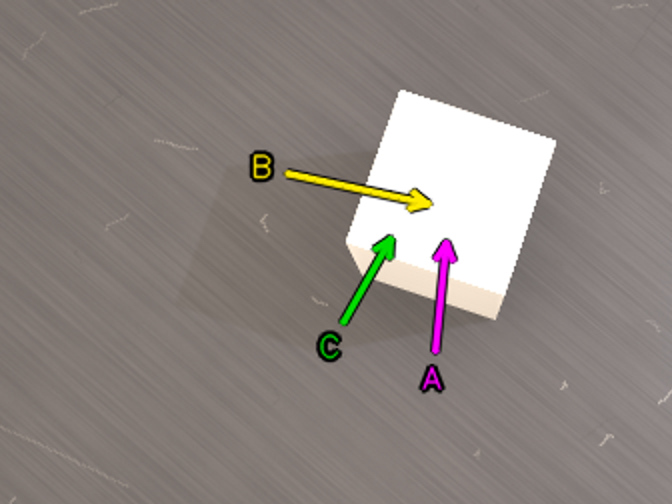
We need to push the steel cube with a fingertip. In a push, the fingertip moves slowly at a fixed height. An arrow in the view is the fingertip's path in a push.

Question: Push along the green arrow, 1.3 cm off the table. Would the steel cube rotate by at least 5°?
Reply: Yes.
